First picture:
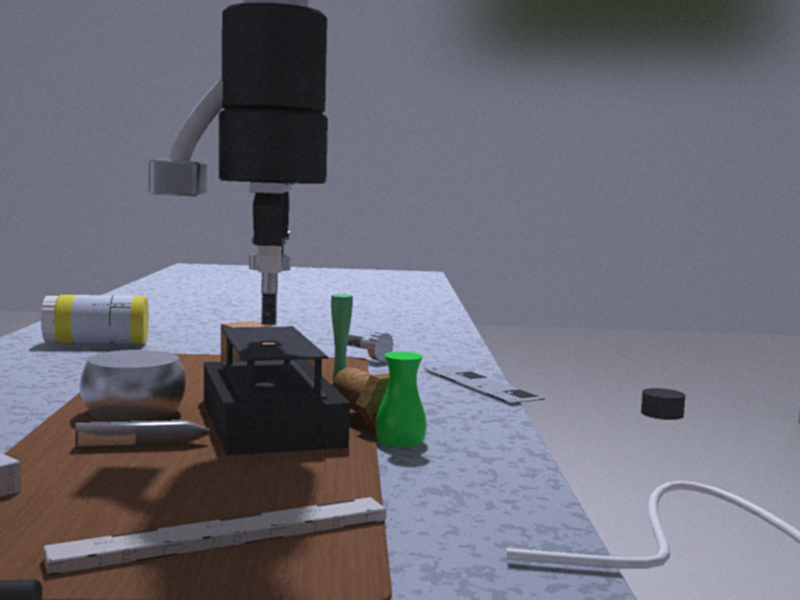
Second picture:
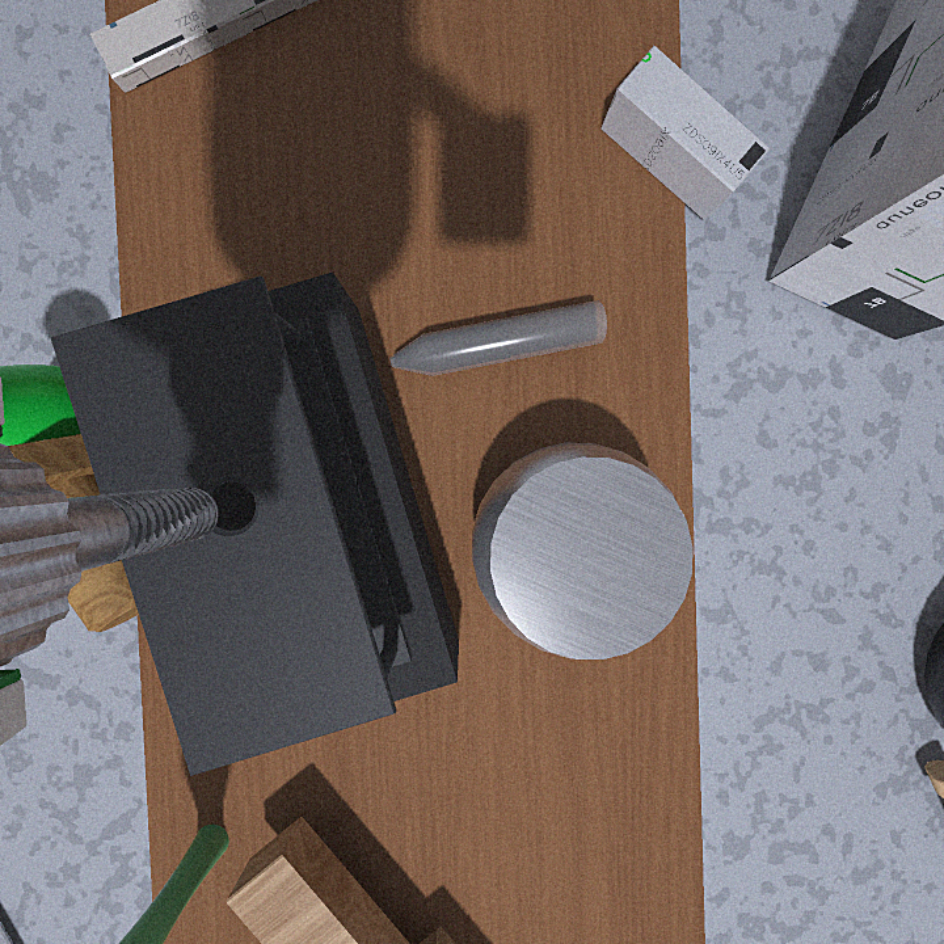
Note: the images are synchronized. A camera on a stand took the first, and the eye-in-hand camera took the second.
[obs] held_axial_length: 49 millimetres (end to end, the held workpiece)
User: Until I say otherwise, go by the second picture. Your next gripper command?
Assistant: It's lined up and straight, so push it straight in.
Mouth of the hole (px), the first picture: (268, 342)
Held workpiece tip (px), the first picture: (268, 324)
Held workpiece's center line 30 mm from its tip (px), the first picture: (269, 282)
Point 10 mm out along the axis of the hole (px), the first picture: (268, 328)
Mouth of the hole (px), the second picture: (228, 506)
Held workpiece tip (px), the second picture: (193, 513)
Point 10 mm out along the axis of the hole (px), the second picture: (201, 511)
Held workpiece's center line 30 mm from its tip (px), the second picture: (46, 539)
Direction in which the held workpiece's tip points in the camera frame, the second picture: [-0.01, -0.02, 1.00]
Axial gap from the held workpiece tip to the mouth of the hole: 12.7 mm
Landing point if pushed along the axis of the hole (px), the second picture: (228, 507)
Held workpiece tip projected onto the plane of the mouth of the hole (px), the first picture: (268, 342)
